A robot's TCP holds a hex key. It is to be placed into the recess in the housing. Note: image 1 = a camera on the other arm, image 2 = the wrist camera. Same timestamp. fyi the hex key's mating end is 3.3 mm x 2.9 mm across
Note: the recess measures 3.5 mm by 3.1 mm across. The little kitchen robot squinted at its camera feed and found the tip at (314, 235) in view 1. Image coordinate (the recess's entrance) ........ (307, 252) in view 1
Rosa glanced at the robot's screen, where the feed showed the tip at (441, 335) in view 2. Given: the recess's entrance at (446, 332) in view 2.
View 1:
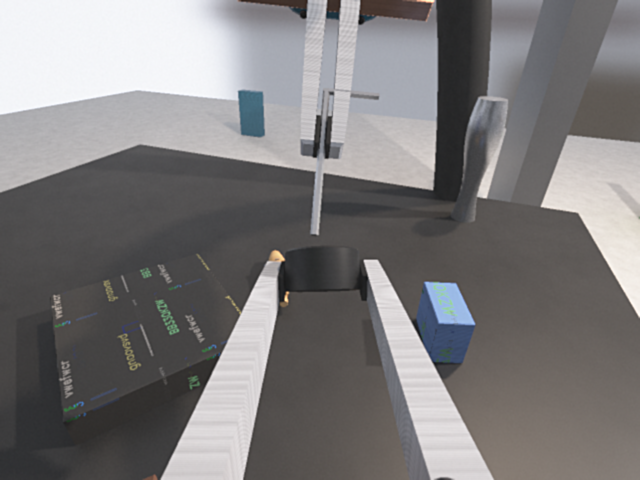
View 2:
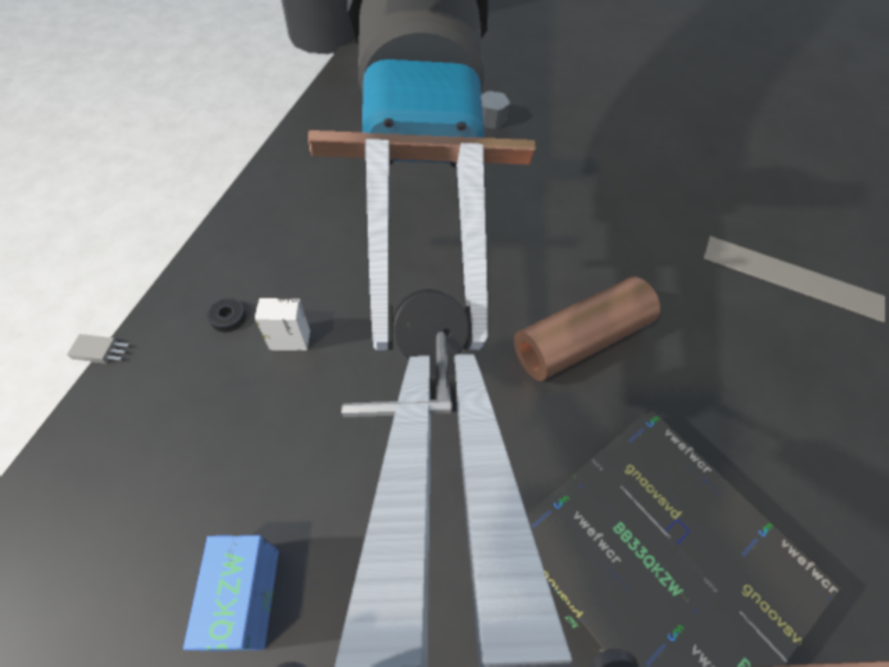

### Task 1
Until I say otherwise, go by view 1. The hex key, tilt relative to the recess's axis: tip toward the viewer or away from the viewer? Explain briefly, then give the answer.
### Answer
Tip at (314, 235)
50 mm back along its center line: (323, 130)
If it were straight, that would be at (311, 123)
The difference has a component of 5.7 px away from the viewer
At about 1.07 px/mm, that's 5.7 / 1.07 = 5.3 mm
Its rear end leans asin(5.3 / 50) = 6° that way, so its tip points toward the viewer
Answer: Toward
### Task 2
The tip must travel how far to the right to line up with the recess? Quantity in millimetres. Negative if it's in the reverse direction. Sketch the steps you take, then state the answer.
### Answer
Tip at (314, 235), recess at (307, 252)
Gap along the axis ≈ 7.0 mm
Pushed straight in, it lands at (314, 251)
Its miss has a component of 7.1 px to the right
Scale that way ≈ 2.42 px/mm
Offset = 7.1 / 2.42 = 2.9 mm
Answer: -2.9
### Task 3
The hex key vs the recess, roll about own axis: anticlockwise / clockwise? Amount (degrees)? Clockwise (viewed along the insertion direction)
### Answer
Can't tell exactly from this view: probably between 7° clockwise and 32° anticlockwise. I'd look again from closer, or from another side.
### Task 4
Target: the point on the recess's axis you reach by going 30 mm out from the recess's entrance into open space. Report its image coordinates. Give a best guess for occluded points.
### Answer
(306, 182)
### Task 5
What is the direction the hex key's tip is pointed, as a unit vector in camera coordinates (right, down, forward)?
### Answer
[-0.08, 0.96, -0.28]
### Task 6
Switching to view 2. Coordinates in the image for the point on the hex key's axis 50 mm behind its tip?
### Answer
(442, 378)
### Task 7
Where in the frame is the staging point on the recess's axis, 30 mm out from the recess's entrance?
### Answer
(457, 344)
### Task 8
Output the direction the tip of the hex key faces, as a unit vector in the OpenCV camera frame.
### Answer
[-0.02, -0.24, 0.97]
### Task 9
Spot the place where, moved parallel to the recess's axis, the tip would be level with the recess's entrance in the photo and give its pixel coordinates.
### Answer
(439, 333)
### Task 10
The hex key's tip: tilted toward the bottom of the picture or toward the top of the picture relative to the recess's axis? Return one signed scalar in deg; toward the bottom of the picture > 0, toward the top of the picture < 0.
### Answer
-6
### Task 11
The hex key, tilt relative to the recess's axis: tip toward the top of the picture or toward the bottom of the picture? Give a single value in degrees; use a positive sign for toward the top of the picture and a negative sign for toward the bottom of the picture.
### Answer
6
